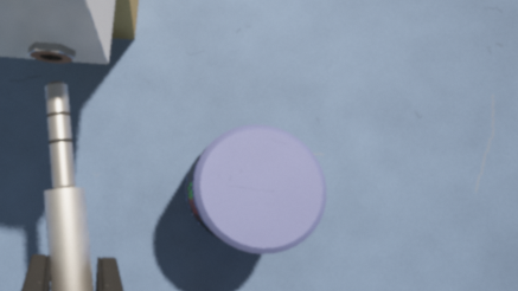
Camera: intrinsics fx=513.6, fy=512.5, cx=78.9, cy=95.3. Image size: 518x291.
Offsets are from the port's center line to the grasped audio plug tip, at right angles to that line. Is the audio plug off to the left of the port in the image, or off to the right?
It's off to the right.
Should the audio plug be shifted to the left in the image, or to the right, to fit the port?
It should be shifted to the left.
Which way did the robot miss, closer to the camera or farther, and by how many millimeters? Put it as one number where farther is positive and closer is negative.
-5.0 mm
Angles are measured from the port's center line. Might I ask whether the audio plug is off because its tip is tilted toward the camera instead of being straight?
No
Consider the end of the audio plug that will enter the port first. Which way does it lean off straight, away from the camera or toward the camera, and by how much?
Away from the camera, 4.3°
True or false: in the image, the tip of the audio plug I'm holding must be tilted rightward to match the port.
True
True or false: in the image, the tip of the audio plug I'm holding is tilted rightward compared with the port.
False
